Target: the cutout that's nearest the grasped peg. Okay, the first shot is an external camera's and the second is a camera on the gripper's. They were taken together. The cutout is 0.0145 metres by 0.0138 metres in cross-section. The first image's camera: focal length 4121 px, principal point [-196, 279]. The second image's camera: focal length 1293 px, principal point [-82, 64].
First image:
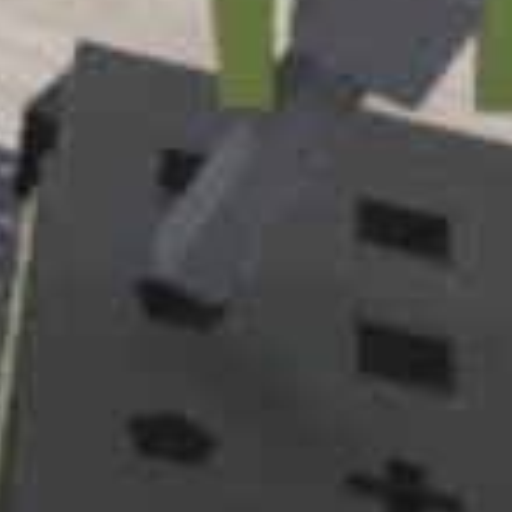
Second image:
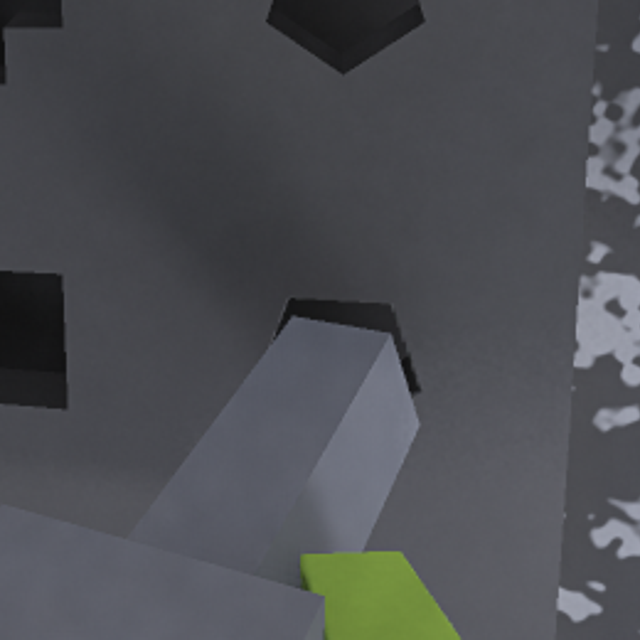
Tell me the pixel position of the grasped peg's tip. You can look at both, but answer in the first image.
[191, 272]
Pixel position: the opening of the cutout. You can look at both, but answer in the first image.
[181, 303]
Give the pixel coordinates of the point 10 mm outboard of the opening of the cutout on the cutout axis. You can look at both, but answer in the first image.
[198, 246]
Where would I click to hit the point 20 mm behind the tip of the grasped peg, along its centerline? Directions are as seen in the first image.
[262, 171]
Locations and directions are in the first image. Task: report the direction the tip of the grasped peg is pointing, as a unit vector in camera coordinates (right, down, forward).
[-0.45, 0.71, 0.53]
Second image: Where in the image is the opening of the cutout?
[338, 362]
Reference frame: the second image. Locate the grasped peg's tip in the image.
[340, 383]
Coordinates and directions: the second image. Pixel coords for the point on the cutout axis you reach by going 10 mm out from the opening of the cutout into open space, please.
[341, 416]
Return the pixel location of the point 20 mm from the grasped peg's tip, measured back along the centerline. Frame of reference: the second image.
[273, 495]
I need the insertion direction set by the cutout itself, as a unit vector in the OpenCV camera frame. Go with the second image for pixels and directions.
[0.28, -0.26, 0.93]
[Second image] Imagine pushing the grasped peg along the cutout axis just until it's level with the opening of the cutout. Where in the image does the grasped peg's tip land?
[338, 352]
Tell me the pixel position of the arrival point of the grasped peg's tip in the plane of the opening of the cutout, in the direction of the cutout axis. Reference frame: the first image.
[180, 306]
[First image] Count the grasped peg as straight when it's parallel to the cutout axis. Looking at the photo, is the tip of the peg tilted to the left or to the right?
To the left.
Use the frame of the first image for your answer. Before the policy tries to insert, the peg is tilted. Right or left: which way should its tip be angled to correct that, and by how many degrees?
Right, 16 degrees
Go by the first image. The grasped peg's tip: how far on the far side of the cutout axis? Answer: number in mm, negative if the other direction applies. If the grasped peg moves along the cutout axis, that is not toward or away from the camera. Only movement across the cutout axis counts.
-1.0
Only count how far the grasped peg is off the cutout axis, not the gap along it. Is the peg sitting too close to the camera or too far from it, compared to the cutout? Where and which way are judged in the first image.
Too close
